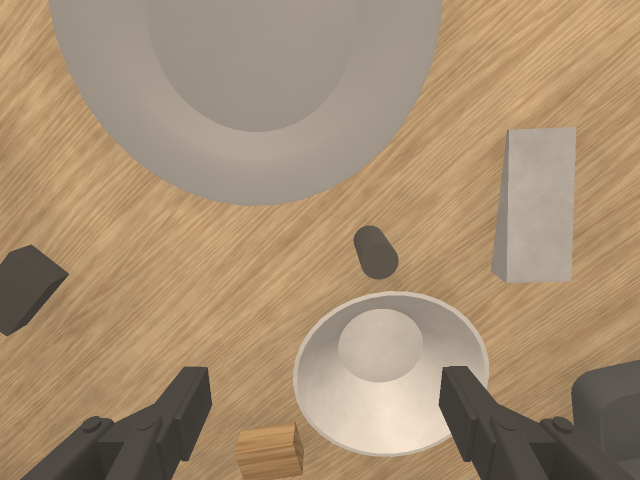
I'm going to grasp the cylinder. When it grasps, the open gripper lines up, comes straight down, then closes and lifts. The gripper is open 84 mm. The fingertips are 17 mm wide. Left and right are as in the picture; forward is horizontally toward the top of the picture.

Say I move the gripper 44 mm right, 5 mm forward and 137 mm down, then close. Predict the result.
It's held firmly, and lifts cleanly.

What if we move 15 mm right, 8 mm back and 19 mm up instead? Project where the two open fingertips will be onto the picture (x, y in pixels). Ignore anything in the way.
(240, 448) and (505, 448)

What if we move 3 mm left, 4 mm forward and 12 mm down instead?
(213, 355) and (424, 354)

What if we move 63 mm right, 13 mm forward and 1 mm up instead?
(385, 357) and (626, 356)

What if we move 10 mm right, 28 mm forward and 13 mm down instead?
(240, 300) and (461, 299)

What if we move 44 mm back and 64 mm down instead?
(253, 373) and (395, 372)

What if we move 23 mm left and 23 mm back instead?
(157, 435) and (374, 435)

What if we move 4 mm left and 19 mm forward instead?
(195, 340) and (435, 340)

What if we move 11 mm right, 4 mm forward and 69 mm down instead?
(269, 294) and (418, 293)
